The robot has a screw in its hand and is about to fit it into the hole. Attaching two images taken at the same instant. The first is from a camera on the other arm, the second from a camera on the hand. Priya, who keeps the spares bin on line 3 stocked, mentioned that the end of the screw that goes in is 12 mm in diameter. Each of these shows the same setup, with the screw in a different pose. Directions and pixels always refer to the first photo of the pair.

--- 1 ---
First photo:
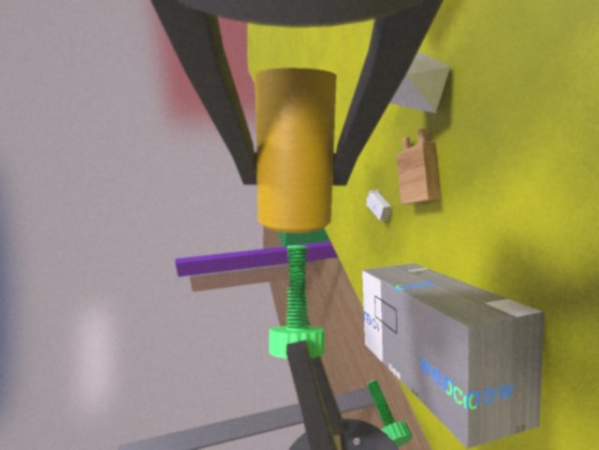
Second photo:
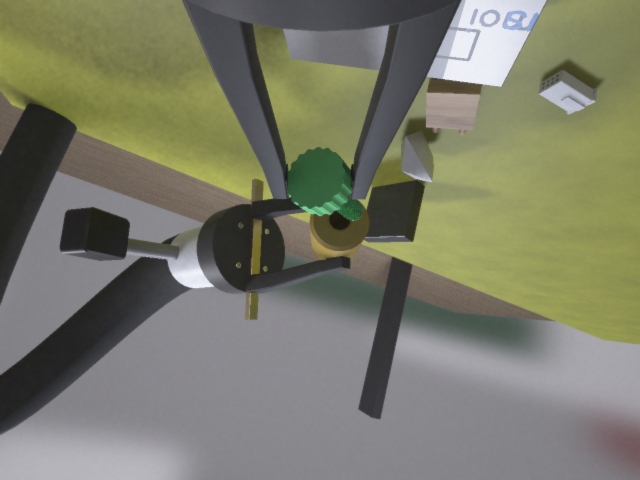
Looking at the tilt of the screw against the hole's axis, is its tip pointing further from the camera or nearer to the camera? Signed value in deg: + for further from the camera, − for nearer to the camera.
24
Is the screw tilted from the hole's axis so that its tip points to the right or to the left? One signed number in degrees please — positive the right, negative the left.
0
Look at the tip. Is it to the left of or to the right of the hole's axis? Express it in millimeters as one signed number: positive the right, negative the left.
0.4
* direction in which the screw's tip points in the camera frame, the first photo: [0.00, -0.99, 0.16]

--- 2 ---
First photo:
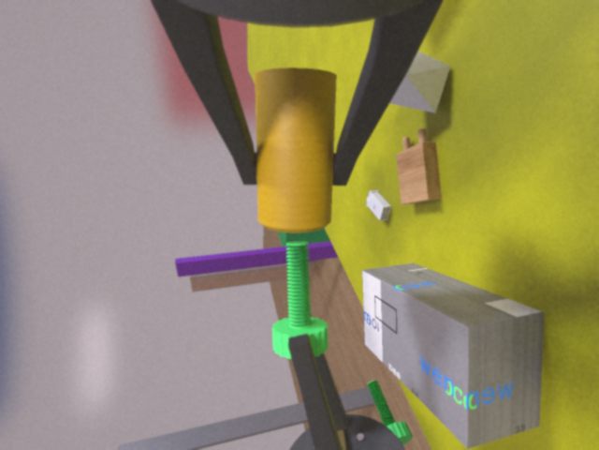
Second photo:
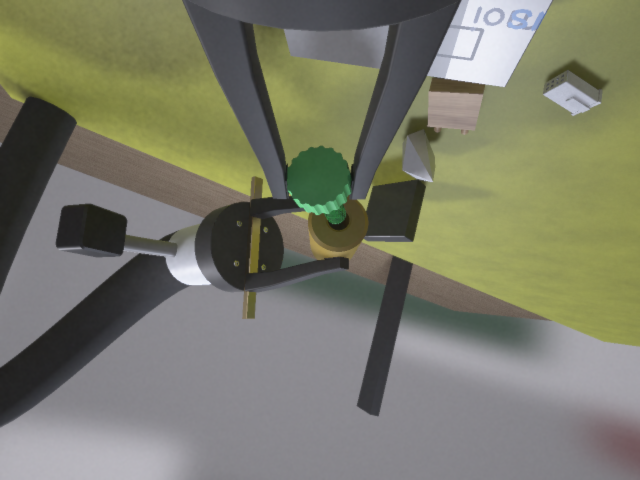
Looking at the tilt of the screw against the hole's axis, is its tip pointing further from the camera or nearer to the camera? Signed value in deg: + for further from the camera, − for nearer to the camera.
12
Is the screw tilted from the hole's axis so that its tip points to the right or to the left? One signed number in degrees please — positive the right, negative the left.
-2
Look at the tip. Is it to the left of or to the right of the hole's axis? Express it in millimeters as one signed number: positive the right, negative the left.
0.2
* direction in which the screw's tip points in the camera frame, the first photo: [-0.03, -1.00, -0.05]

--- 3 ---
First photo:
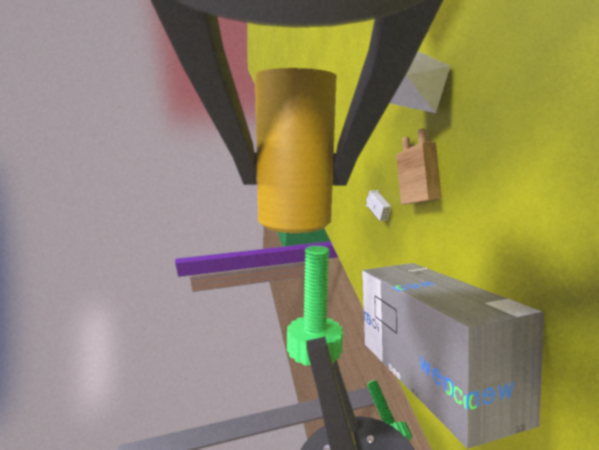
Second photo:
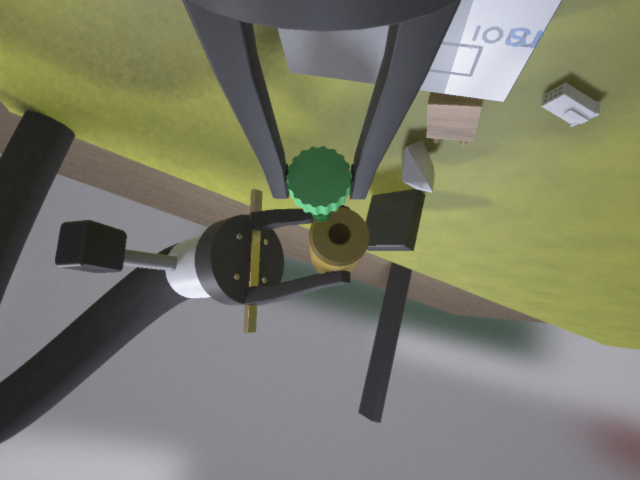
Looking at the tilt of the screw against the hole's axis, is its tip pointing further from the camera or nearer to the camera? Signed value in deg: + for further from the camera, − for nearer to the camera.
2
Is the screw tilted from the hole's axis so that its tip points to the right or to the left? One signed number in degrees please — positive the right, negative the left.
0
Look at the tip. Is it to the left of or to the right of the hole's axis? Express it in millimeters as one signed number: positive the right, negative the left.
10.2
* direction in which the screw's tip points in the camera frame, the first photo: [0.01, -0.97, -0.23]

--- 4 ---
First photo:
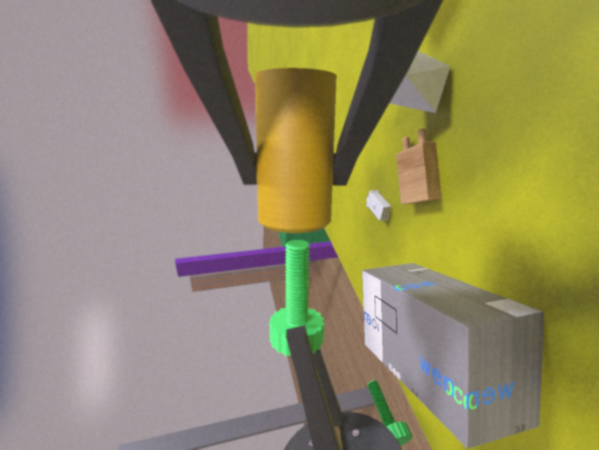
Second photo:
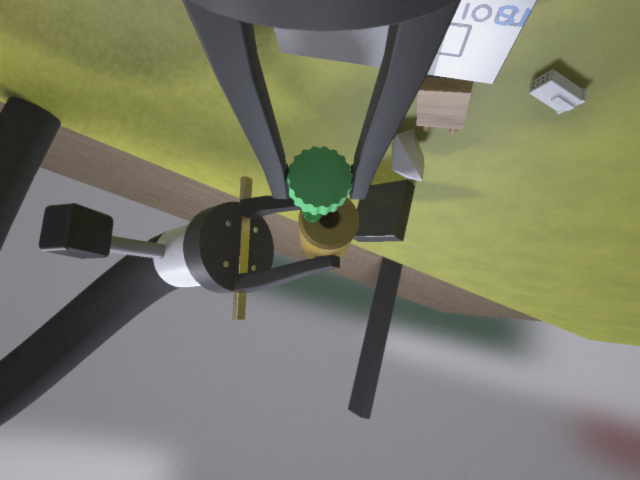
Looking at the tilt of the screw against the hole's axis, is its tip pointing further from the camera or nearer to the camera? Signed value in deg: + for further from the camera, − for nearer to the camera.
-3
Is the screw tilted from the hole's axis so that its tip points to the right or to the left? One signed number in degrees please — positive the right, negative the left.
0
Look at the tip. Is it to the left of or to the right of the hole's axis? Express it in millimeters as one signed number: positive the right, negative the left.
0.4
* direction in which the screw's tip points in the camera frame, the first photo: [0.01, -0.95, -0.31]

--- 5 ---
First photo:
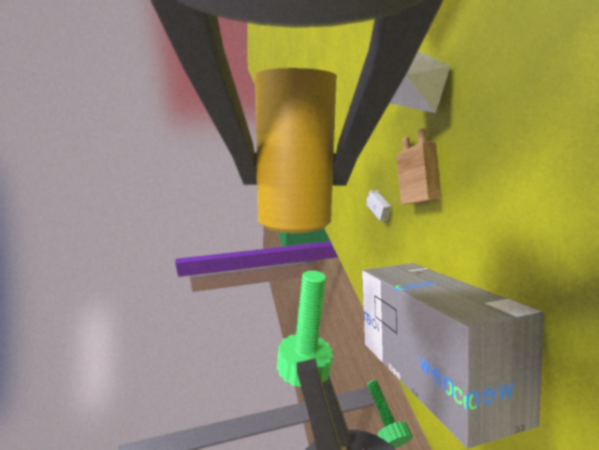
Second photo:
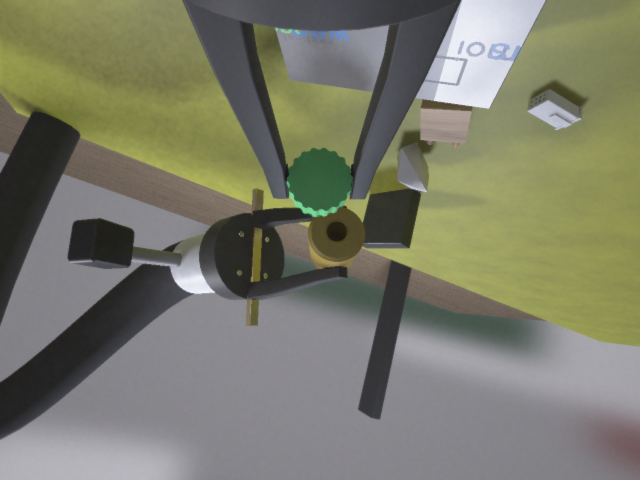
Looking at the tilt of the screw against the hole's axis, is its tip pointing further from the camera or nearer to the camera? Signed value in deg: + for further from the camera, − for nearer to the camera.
-2
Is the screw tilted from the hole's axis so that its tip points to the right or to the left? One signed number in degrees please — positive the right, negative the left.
5
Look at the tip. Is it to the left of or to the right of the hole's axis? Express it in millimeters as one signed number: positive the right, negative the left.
9.1
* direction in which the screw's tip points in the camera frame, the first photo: [0.09, -0.95, -0.29]

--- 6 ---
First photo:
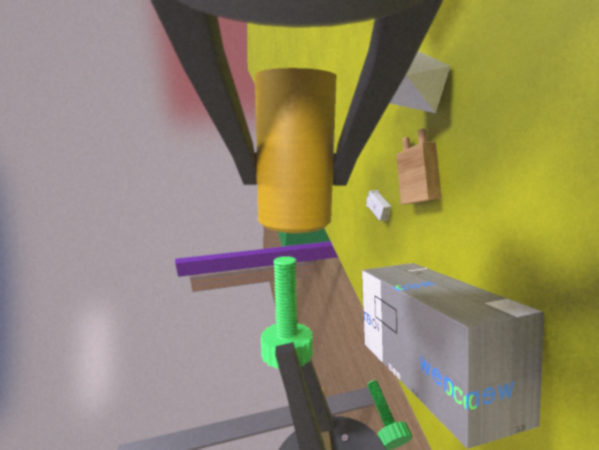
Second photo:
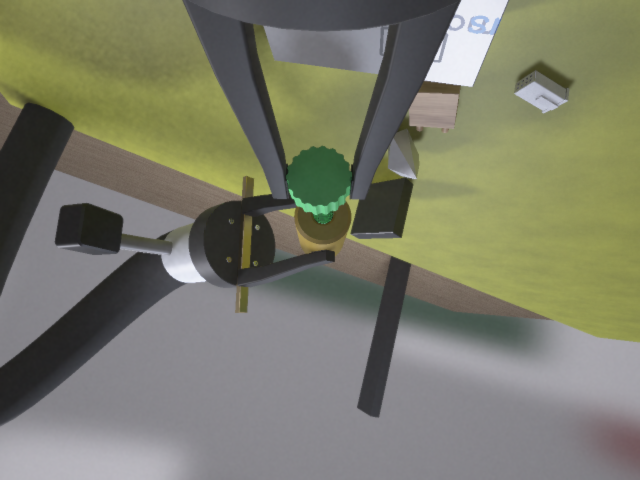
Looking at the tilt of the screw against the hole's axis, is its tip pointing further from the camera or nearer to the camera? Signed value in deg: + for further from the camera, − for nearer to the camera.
3
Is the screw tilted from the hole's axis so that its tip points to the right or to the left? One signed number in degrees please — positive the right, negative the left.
-1
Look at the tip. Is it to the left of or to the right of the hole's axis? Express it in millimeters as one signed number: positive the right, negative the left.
-6.2
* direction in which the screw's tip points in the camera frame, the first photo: [-0.02, -0.98, -0.21]
